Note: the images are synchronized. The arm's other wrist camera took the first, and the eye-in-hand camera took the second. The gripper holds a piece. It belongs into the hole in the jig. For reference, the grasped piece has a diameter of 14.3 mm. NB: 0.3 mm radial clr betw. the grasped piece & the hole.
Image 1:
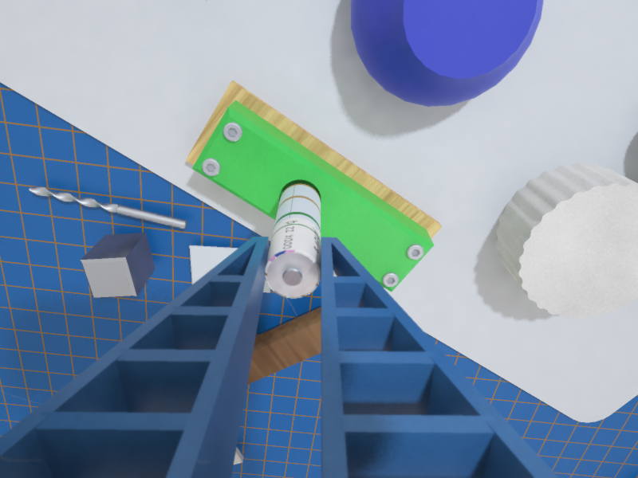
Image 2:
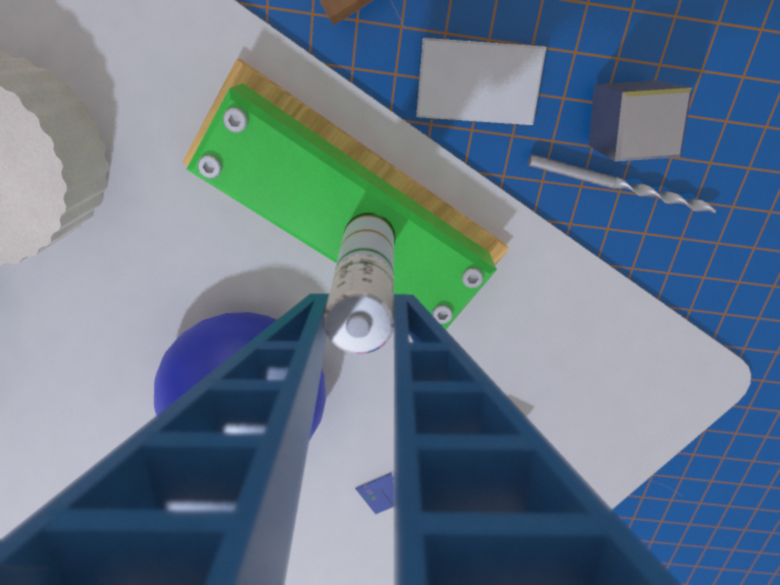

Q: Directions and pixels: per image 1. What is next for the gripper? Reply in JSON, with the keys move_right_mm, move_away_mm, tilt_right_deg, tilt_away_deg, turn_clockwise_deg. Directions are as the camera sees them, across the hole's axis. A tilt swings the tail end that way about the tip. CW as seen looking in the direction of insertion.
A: {"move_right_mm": -0.2, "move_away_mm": -0.3, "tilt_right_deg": 0, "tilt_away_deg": 0, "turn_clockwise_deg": 0}
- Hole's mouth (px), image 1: (300, 199)
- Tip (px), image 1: (300, 202)
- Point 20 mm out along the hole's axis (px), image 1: (297, 222)
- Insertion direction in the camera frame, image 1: [0.00, -0.44, 0.90]
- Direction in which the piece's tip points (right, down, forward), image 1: [0.00, -0.43, 0.90]
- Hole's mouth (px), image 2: (369, 237)
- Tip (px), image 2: (368, 239)
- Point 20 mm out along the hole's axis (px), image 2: (366, 264)
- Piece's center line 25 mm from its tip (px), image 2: (364, 274)
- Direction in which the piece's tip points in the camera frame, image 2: [0.01, -0.43, 0.90]
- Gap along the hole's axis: 2 mm
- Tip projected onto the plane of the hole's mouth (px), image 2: (369, 236)
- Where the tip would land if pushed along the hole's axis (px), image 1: (300, 200)
